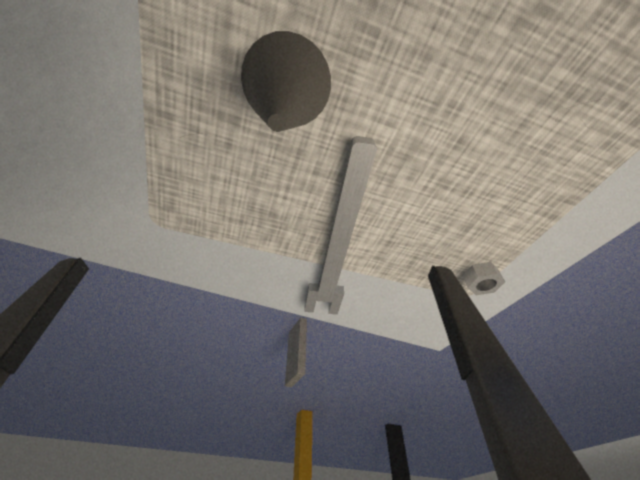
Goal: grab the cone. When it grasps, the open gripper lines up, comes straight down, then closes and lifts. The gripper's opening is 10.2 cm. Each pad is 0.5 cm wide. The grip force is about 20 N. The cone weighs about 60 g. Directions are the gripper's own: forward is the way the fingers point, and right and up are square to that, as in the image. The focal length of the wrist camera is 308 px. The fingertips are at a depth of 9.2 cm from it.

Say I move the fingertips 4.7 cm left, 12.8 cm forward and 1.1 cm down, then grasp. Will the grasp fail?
Yes
